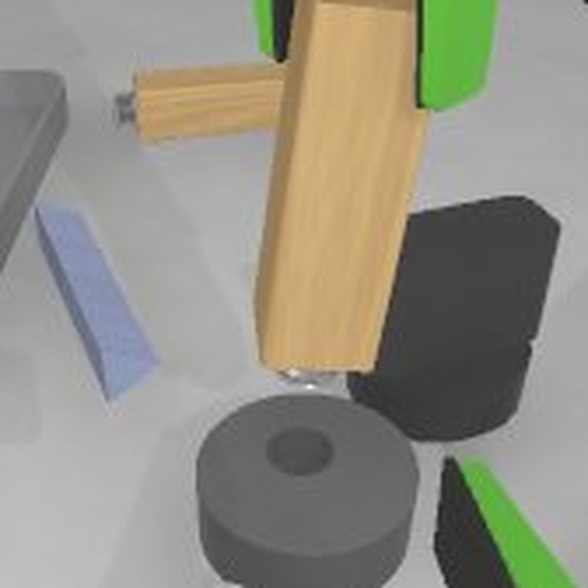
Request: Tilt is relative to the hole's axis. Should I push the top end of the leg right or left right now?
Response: Left
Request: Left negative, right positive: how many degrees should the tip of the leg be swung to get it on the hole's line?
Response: 6°
